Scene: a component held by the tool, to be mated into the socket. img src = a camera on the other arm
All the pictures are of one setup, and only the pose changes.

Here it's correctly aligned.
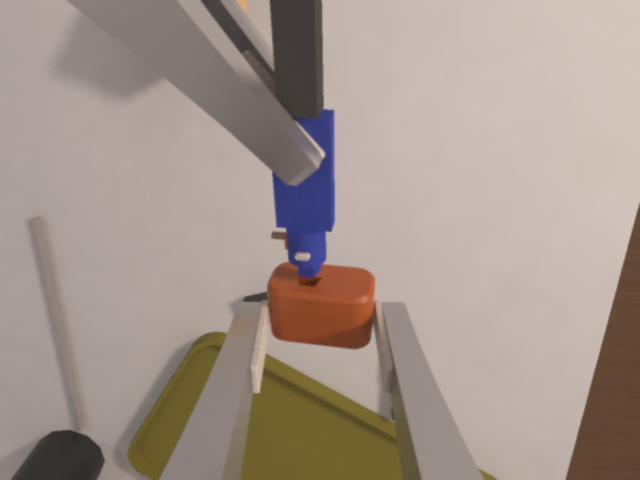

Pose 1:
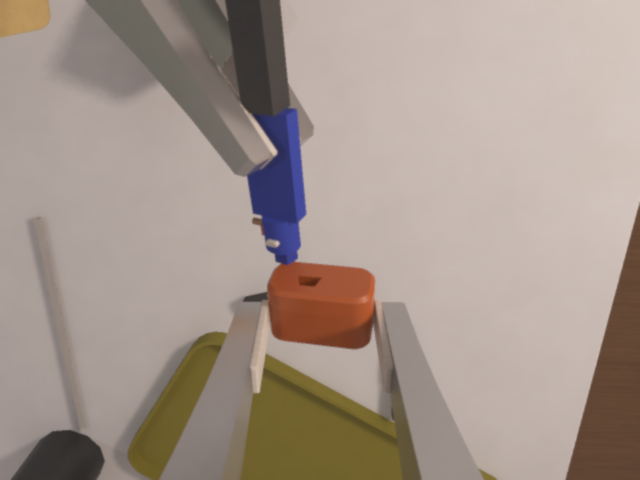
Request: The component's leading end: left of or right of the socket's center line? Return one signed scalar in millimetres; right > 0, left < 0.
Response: -5.6

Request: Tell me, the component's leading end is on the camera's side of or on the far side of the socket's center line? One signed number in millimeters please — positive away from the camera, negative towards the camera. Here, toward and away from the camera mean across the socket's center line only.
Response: +9.2

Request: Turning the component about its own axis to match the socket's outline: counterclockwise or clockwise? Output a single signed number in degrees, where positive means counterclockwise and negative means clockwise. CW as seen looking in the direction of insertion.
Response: +17

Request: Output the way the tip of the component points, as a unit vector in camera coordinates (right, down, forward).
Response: [0.06, 0.84, 0.54]

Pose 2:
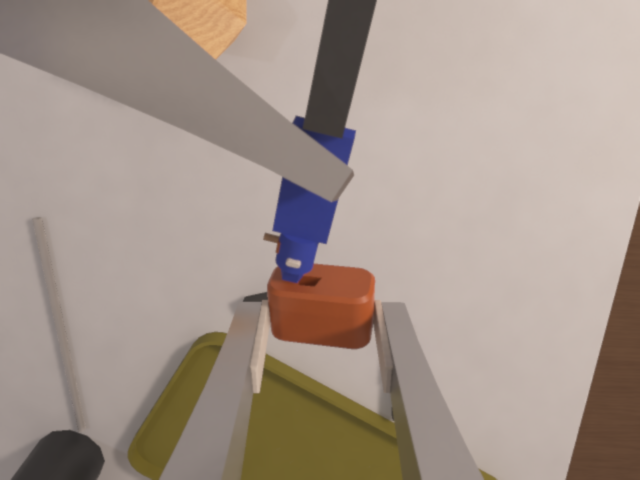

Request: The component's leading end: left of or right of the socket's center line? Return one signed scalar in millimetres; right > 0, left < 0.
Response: -4.3

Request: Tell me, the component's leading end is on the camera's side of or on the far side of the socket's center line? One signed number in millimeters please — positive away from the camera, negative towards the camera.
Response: +0.9

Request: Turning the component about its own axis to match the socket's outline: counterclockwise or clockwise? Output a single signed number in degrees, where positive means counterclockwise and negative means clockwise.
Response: -3

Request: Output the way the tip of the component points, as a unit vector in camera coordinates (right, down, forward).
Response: [-0.20, 0.80, 0.57]

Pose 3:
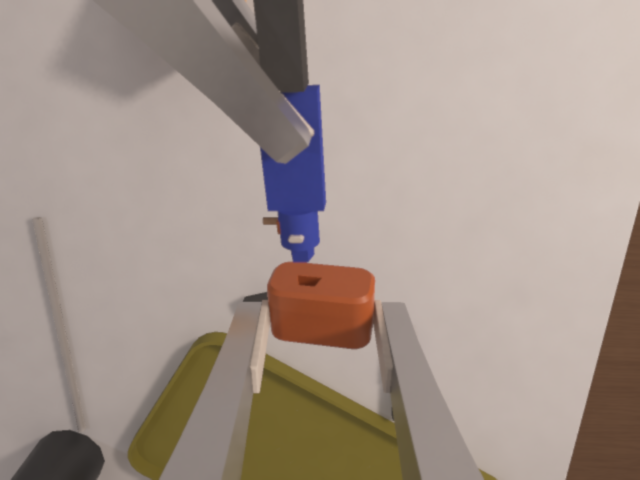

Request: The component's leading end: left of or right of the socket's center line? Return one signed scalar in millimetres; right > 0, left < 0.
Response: -1.3

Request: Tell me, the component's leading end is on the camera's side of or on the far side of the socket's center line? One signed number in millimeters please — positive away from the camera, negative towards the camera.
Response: +0.2

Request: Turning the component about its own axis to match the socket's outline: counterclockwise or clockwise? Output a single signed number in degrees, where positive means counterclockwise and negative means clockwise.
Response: -4

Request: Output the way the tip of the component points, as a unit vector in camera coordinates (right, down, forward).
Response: [0.06, 0.87, 0.49]
